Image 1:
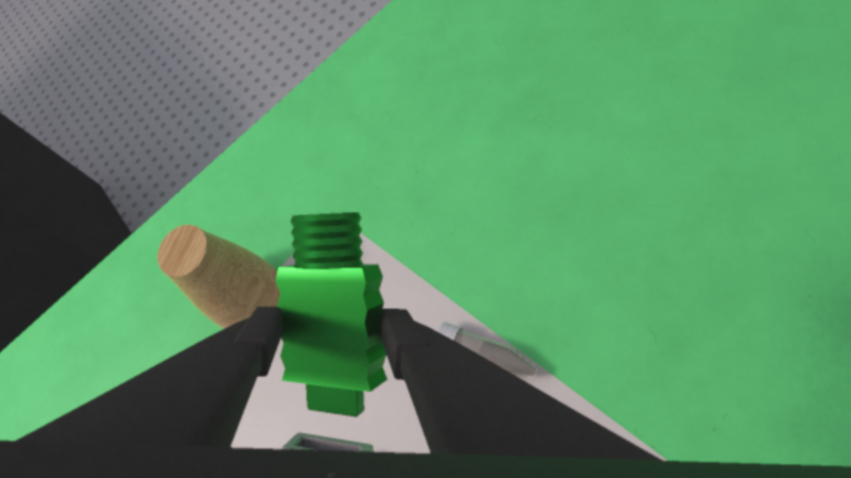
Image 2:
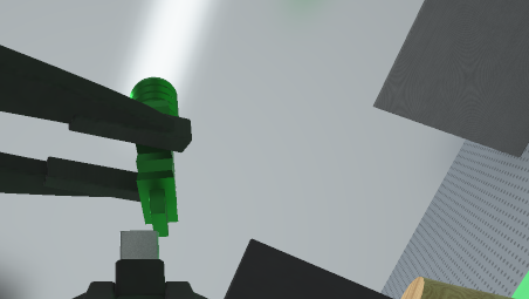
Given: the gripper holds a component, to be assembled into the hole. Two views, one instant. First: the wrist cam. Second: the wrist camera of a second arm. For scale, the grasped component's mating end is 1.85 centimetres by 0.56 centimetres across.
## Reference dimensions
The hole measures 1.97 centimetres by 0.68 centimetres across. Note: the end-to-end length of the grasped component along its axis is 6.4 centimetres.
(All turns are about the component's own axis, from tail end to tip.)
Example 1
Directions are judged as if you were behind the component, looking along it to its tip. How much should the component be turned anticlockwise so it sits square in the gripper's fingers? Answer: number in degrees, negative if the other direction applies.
28
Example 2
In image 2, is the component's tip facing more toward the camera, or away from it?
toward
